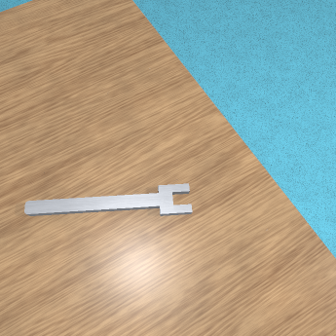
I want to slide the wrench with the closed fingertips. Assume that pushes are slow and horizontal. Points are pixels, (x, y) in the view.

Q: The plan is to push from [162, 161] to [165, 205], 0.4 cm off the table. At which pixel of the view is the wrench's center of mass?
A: [116, 203]

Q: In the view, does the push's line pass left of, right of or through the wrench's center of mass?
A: Right of it

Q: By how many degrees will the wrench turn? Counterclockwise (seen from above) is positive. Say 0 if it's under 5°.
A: -17
